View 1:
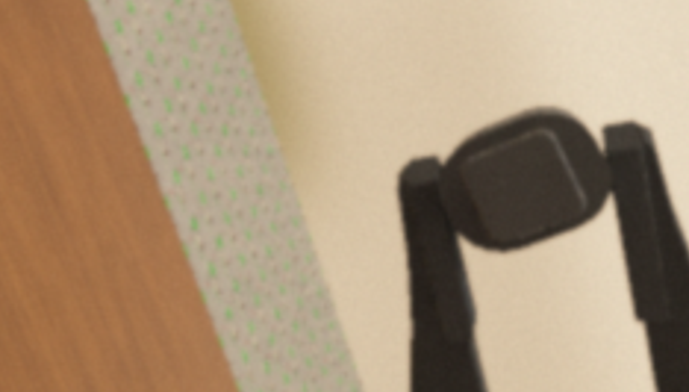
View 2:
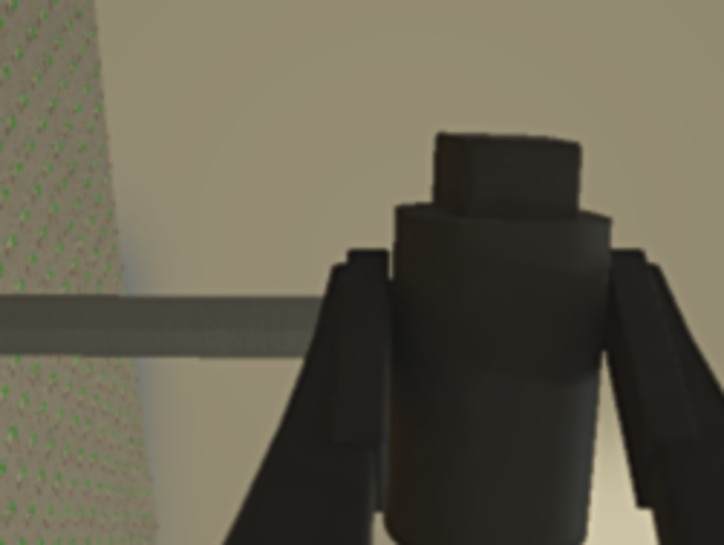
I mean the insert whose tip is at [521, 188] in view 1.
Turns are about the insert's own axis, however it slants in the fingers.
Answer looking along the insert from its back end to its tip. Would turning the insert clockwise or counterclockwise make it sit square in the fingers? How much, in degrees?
Counterclockwise, 14 deg
